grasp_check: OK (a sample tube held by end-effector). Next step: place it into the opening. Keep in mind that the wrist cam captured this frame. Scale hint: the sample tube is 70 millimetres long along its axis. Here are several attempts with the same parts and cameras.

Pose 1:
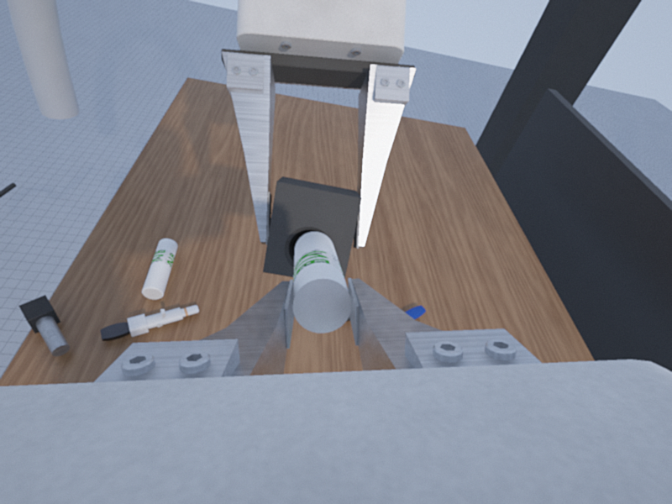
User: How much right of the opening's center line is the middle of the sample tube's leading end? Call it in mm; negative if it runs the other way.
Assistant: +3

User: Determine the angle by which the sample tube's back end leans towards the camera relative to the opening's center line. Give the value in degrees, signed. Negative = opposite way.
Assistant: 0
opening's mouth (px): (308, 250)
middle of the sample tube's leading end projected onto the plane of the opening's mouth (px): (314, 249)
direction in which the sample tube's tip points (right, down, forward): [-0.09, -0.28, 0.96]

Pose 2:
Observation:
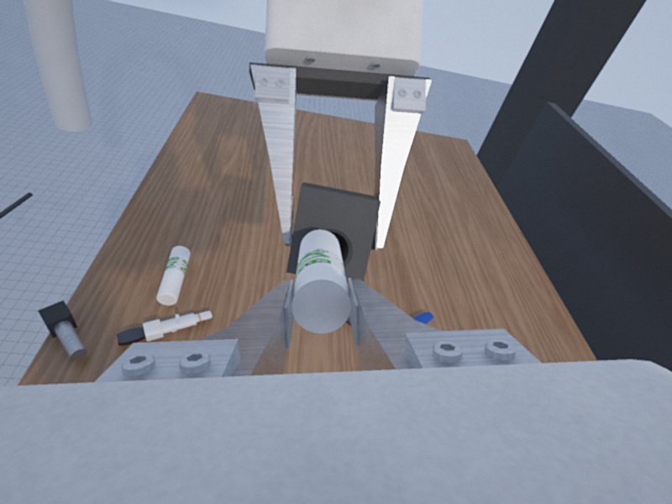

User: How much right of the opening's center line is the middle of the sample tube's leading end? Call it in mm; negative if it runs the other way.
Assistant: -6

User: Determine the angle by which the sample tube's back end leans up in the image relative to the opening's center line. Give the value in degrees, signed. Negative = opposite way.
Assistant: -3
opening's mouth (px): (330, 251)
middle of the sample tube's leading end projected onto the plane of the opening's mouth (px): (319, 244)
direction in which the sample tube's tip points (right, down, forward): [-0.05, -0.29, 0.96]
